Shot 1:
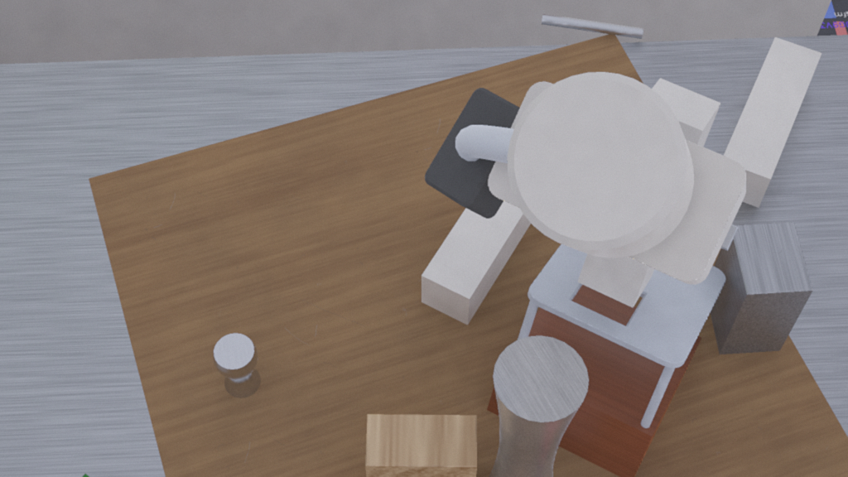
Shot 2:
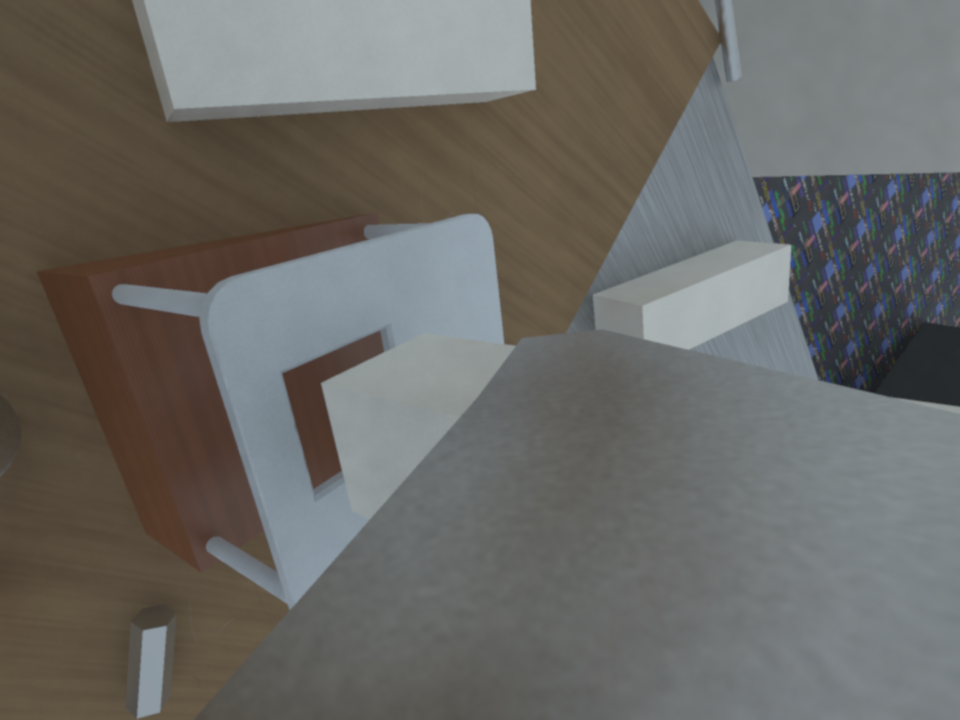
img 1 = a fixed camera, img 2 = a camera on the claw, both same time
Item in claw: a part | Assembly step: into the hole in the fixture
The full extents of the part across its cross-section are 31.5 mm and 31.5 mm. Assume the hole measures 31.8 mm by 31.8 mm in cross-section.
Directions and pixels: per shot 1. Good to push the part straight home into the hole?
Yes. It's lined up and straight, so push it straight in.
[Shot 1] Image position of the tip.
(615, 279)
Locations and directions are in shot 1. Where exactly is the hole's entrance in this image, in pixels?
(608, 296)
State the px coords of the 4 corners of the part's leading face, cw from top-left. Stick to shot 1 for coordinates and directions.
(598, 251), (651, 276), (632, 307), (577, 281)
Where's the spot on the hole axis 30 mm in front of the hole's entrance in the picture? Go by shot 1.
(624, 253)
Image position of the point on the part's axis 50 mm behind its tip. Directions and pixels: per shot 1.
(642, 204)
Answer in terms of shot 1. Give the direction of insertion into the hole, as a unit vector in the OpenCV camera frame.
[-0.18, 0.77, 0.61]
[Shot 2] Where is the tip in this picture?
(389, 418)
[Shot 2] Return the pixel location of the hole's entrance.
(354, 408)
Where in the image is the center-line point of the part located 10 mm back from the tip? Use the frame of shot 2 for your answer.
(421, 426)
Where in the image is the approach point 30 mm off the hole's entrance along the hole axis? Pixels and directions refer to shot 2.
(447, 433)
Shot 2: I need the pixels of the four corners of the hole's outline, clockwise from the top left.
(284, 373), (388, 327), (408, 435), (317, 496)
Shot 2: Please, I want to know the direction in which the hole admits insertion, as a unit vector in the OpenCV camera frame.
[-0.80, -0.13, 0.59]
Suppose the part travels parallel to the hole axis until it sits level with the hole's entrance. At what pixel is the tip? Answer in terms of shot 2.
(354, 408)
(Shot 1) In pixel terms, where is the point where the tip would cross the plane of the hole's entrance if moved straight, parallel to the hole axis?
(608, 296)
